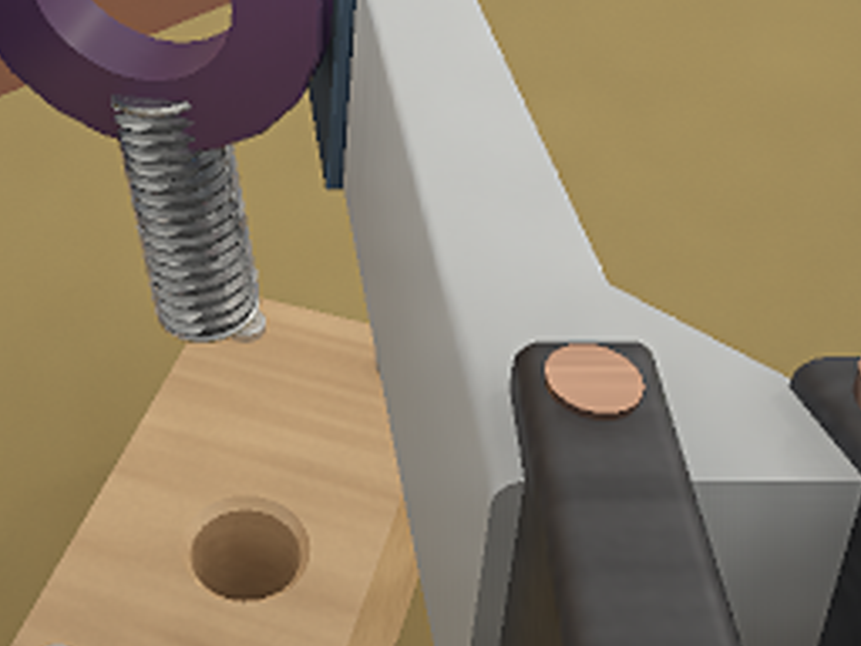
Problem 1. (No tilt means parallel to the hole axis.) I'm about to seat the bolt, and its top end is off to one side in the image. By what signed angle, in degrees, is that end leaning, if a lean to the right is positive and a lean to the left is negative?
-6°
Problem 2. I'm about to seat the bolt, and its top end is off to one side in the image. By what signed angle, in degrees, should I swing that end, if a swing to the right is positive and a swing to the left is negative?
6°
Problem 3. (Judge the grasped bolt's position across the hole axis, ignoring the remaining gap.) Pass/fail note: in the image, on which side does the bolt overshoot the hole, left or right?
Left
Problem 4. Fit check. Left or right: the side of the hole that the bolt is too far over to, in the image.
Left
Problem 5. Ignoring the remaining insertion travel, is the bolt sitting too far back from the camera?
Yes.
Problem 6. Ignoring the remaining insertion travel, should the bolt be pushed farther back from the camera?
No.
